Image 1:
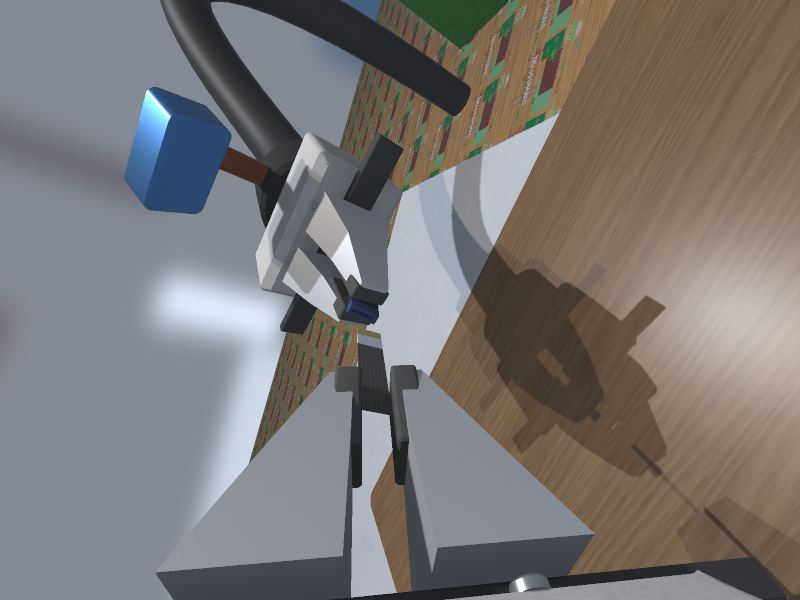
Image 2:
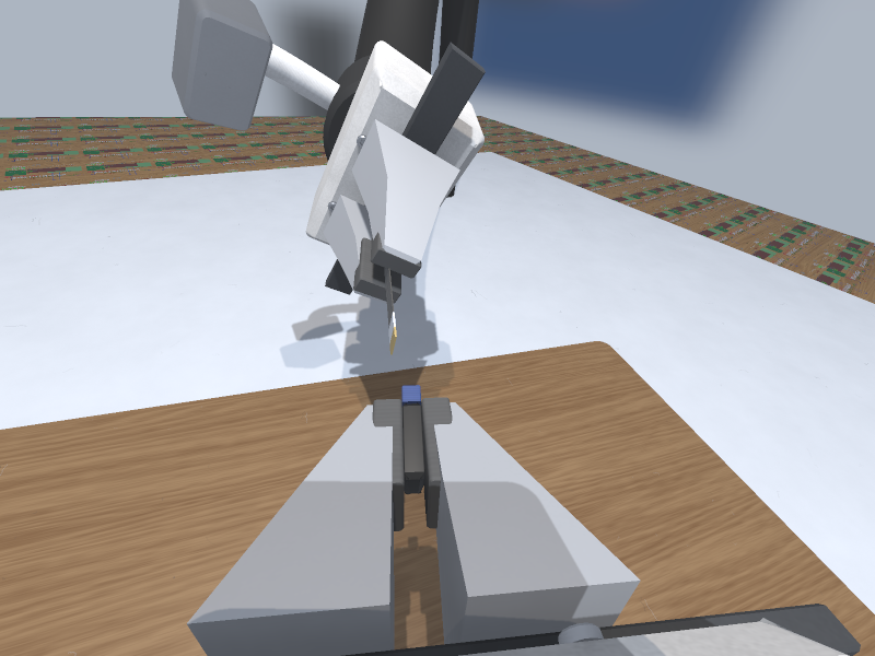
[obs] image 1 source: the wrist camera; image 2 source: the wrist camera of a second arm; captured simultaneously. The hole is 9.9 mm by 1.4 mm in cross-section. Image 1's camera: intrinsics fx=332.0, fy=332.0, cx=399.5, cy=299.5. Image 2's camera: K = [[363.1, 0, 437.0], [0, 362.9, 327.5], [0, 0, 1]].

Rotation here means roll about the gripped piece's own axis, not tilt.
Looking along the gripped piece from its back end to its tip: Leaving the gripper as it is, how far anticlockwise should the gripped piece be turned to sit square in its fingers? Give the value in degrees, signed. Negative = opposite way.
19
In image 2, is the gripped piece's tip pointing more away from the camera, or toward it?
Toward
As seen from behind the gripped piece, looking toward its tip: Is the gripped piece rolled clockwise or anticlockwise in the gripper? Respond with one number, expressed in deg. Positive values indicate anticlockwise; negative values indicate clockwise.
-19
